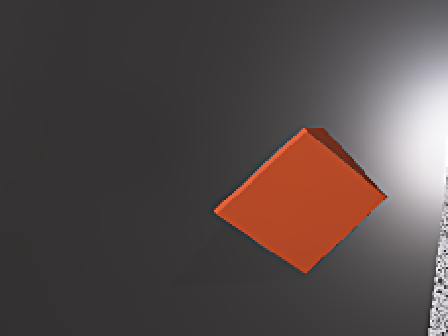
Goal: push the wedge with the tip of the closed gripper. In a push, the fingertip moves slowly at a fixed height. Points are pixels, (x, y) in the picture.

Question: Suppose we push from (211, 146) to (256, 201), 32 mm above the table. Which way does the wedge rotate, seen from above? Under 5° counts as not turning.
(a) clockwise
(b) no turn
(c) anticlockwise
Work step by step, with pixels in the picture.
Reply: In the picture, it goes mostly down.
The center of mass is at (298, 192). Projected to the push's height, it's at (289, 194).
The push's line passes left of the center of mass.
Pushing down, left of the center of mass, turns it counterclockwise.
Answer: c
